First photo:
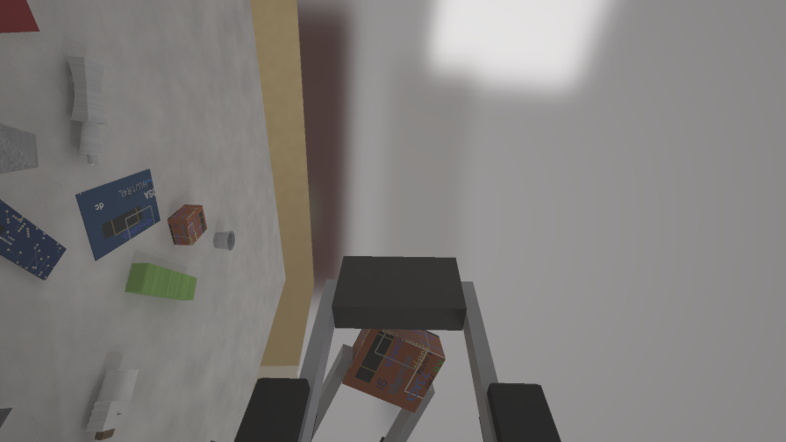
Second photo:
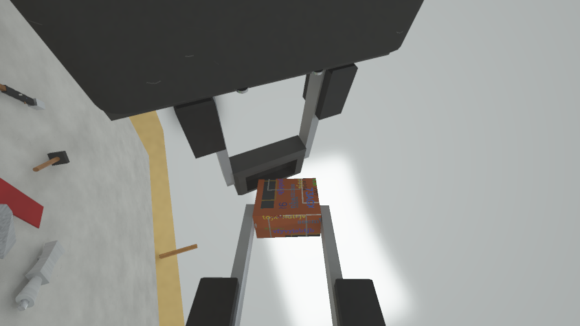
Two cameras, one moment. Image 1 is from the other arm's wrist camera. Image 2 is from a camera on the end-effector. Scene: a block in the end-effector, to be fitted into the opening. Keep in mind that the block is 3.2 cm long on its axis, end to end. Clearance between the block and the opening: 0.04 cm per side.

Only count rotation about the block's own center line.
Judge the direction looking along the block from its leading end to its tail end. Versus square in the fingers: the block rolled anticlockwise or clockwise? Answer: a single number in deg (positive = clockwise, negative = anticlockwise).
3
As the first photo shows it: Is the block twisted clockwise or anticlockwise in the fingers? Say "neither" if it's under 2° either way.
clockwise
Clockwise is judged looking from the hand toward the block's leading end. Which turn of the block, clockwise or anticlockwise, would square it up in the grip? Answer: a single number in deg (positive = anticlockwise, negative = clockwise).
-3
